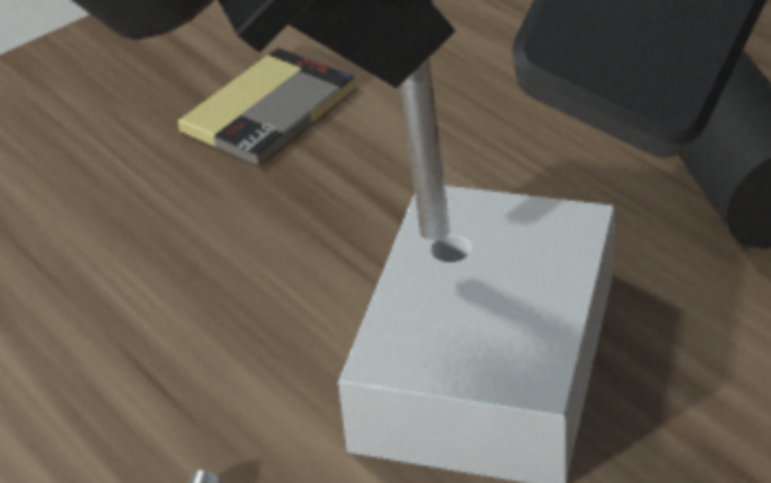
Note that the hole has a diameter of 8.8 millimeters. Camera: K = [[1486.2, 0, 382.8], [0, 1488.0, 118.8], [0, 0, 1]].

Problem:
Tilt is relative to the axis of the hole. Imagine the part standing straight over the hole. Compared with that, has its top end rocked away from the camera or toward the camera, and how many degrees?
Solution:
Away from the camera, 8 degrees.
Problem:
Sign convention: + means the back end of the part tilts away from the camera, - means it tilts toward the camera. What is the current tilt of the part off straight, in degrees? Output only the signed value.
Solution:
+8
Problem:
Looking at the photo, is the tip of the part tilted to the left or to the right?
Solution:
To the right.
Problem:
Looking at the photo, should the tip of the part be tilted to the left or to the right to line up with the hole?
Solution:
To the left.
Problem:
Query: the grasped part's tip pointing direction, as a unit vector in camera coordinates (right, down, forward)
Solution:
[0.12, 0.87, 0.47]
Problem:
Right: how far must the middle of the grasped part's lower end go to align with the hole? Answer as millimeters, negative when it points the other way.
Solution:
3.3
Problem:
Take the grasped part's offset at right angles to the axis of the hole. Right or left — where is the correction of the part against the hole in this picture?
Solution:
Right
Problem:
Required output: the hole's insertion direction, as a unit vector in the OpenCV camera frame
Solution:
[0.07, 0.80, 0.59]
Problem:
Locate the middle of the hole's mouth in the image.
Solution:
[450, 248]
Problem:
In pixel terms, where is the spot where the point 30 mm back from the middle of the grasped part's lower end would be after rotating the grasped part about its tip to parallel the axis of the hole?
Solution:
[427, 120]
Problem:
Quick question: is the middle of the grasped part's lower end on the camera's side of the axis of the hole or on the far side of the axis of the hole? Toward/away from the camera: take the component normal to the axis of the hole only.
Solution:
camera's side
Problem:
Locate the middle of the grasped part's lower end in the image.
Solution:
[435, 231]
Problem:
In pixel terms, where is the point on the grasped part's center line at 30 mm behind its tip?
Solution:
[419, 110]
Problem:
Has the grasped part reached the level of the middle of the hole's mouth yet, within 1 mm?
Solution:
no
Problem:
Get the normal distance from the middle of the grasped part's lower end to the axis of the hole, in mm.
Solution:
7.5 mm
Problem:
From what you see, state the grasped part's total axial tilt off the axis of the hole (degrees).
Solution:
8 degrees
